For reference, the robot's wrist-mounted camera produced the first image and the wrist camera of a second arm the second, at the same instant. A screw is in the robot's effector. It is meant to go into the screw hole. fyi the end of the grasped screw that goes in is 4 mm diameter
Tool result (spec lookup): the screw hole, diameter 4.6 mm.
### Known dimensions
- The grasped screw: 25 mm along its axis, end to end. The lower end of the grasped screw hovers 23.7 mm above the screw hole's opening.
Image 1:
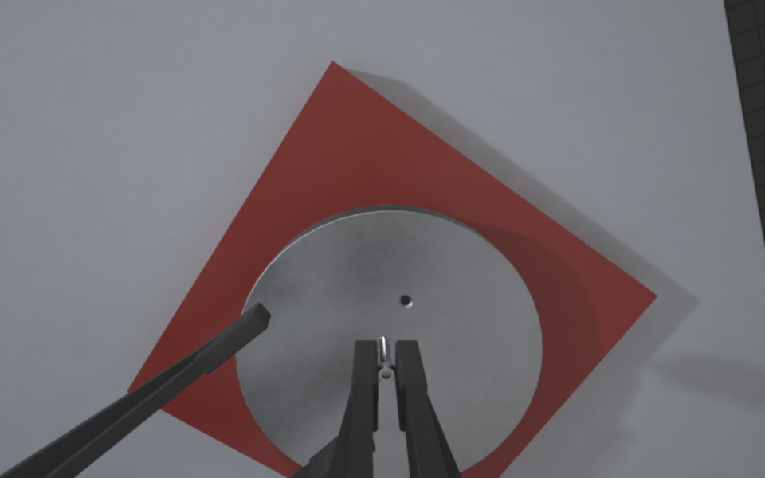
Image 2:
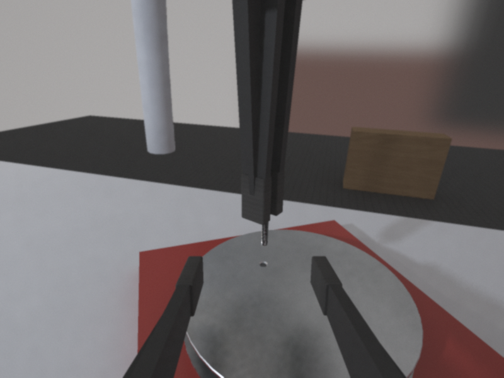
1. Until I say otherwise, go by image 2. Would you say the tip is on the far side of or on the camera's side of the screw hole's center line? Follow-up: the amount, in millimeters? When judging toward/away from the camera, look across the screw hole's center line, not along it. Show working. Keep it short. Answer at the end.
Image 2: tip at [264, 244], screw hole at [263, 264]
Image 1: tip at [384, 340], screw hole at [405, 301]
Let g be the gap along the axis, d the offset away from image 2's camera, and s the offset to the right in image 2
s ≈ 0.1 mm
In image 2 it looks 11.6 mm out along the axis: 0.79 g + 0.61 d = 11.6
In image 1 it looks -11.0 mm across the axis (right is positive): 0.93 d + 0.36 s = -11.0
Solving: g = 23.8 mm, d = -11.9 mm
Answer: camera's side, 11.9 mm
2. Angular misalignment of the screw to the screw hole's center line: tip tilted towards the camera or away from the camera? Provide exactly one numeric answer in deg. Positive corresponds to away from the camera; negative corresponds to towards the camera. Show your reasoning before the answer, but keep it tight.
If it were straight, the screw would be seen about 56° from end-on
It's seen about 56° from end-on
Its tail end leans 56 - 56 = 0°
Answer: 0
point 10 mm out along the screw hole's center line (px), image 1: [407, 310]
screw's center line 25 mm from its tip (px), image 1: [386, 374]
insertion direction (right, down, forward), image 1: [-0.02, -0.24, 0.97]
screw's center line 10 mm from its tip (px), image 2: [265, 230]
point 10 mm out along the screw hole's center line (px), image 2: [263, 251]
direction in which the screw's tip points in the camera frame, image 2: [-0.03, 0.92, 0.39]
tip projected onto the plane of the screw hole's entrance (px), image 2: [262, 275]
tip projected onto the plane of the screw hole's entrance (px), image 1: [383, 315]
